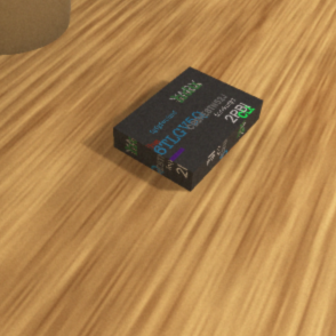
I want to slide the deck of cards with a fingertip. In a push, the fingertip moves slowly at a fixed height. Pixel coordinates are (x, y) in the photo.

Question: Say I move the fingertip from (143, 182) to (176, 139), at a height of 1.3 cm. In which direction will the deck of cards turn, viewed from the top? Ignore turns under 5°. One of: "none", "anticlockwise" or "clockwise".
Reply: none
